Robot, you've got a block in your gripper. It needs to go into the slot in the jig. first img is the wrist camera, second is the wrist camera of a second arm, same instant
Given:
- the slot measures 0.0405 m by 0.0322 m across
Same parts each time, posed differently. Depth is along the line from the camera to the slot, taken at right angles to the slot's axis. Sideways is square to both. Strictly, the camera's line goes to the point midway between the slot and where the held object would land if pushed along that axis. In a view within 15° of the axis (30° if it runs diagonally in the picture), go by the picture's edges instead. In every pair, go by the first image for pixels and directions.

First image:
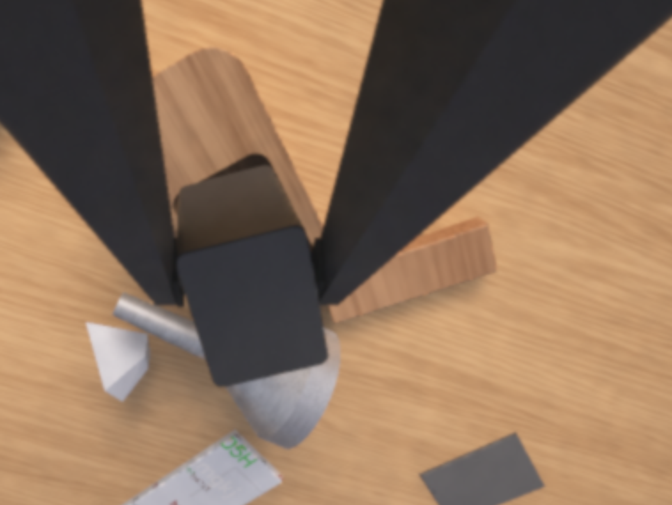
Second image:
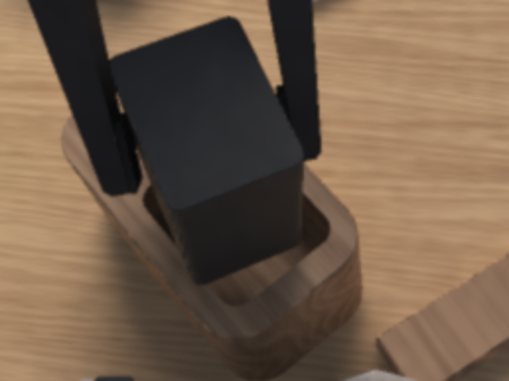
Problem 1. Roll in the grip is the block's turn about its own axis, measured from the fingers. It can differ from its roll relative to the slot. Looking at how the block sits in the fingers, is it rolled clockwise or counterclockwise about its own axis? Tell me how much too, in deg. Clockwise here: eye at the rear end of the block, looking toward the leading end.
Counterclockwise, 14°

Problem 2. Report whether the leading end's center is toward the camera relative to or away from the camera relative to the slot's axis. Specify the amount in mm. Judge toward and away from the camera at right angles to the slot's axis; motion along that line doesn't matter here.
Toward, 1.4 mm

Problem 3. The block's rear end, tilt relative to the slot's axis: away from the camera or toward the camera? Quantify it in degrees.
Away, 4°
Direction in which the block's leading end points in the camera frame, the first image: [-0.06, -0.47, 0.88]

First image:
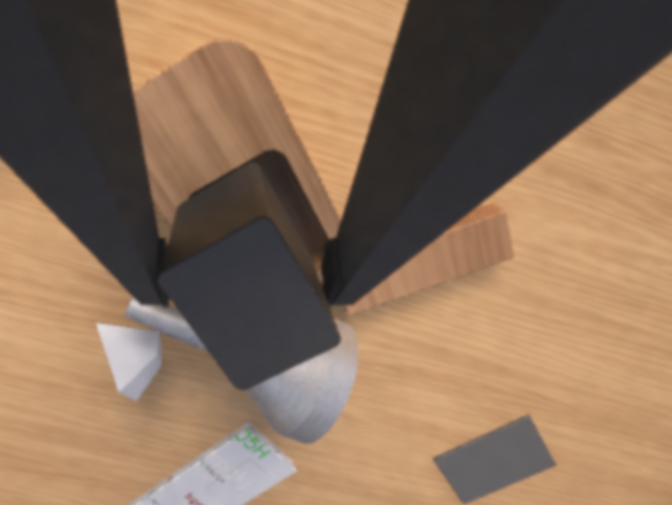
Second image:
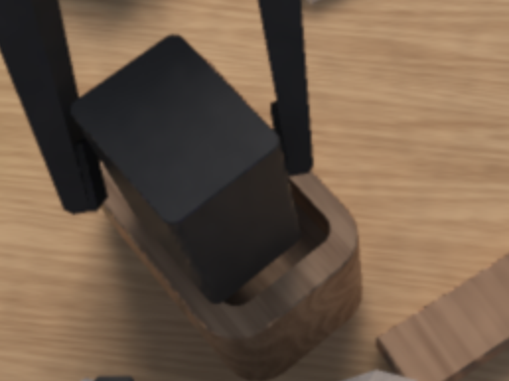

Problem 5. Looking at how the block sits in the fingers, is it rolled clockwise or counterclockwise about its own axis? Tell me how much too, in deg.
Counterclockwise, 31°

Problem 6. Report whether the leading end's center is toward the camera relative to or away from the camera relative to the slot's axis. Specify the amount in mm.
Away, 0.4 mm

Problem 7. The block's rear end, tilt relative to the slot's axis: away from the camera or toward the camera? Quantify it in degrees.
0°
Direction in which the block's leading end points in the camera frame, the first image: [0.00, -0.45, 0.89]

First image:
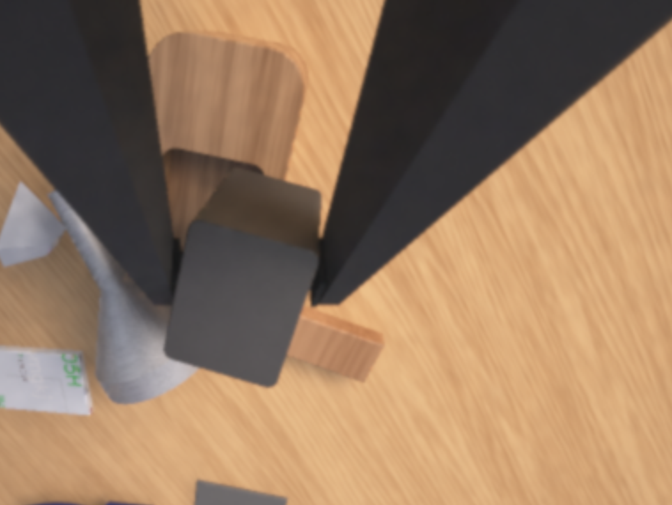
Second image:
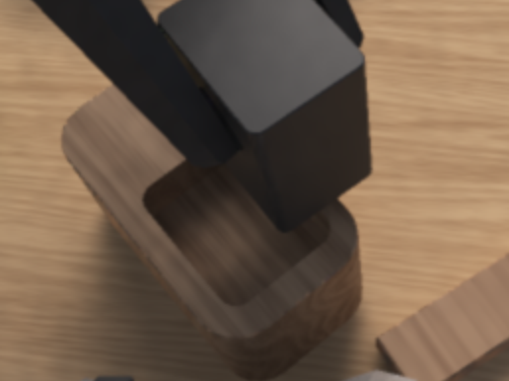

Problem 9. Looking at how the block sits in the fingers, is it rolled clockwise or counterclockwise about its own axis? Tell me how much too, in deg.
Clockwise, 13°

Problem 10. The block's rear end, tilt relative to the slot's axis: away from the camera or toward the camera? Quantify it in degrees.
0°
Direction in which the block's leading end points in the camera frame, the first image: [0.18, -0.43, 0.88]

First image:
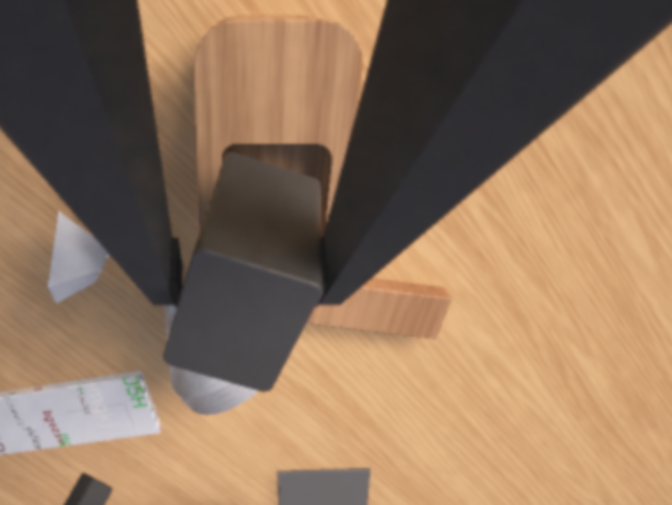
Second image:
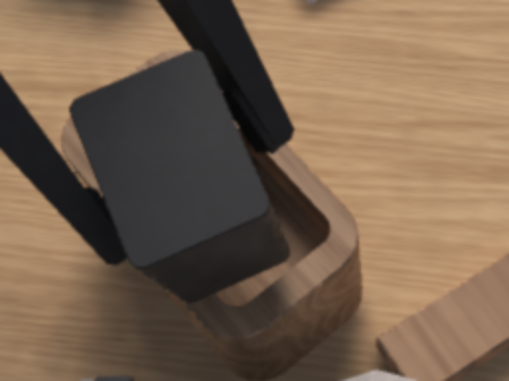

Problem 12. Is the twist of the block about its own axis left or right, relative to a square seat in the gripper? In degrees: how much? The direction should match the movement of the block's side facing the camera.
Right, 15°

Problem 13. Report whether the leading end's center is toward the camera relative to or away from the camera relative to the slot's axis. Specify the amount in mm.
Toward, 1.0 mm

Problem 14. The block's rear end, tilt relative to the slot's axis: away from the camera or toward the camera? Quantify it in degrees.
Away, 8°
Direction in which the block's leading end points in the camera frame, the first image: [0.13, -0.62, 0.78]

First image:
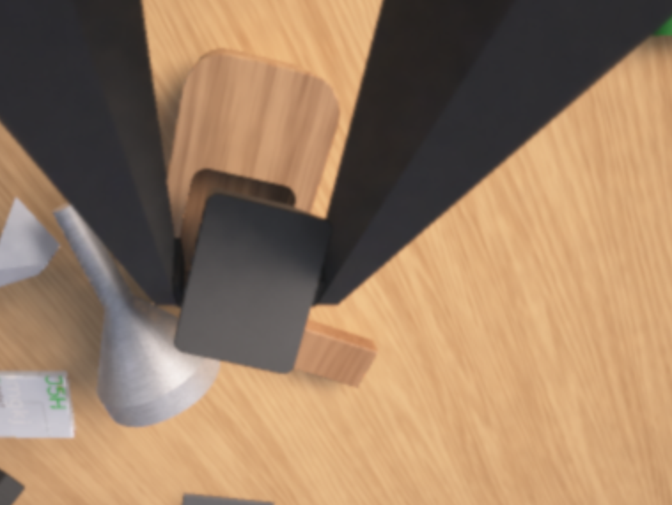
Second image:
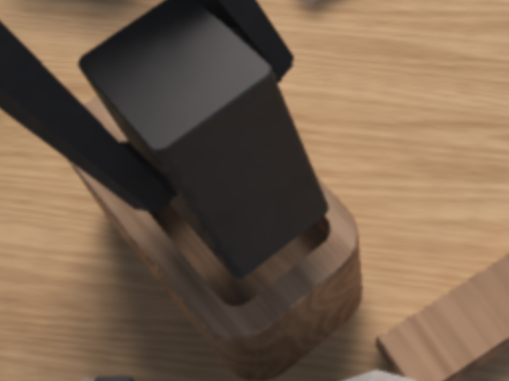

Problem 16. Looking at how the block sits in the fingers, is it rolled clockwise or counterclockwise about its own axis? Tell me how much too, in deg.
Clockwise, 14°

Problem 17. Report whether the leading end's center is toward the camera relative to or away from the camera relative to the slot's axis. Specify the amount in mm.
Away, 2.6 mm

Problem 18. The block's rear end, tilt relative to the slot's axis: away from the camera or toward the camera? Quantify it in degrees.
Toward, 14°
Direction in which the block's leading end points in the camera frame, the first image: [-0.03, -0.21, 0.98]

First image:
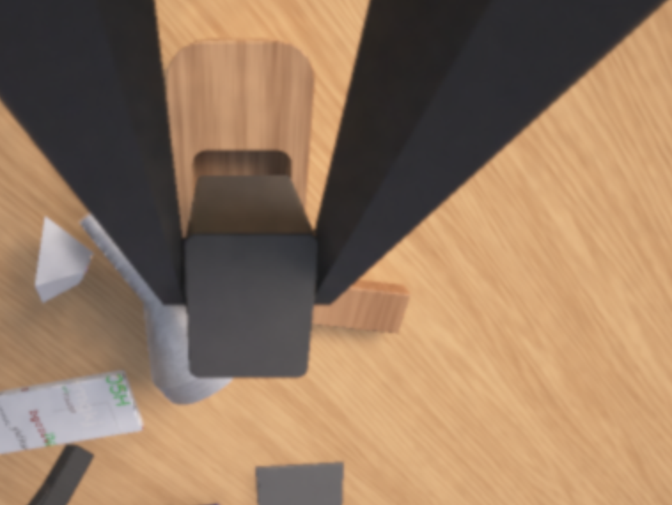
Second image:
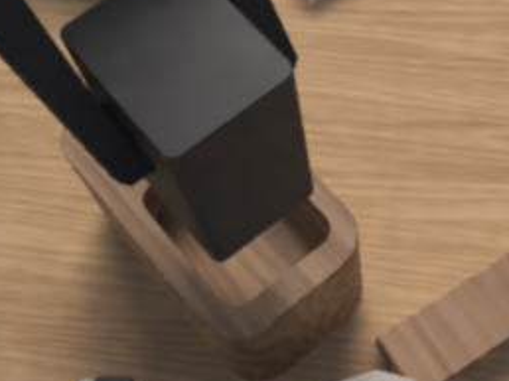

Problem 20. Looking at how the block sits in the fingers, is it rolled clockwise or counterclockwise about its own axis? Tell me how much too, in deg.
0°

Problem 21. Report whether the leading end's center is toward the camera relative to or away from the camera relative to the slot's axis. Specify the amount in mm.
0.0 mm

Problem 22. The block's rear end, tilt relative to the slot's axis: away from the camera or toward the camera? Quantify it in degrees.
0°
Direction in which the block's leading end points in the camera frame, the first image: [0.00, -0.45, 0.89]
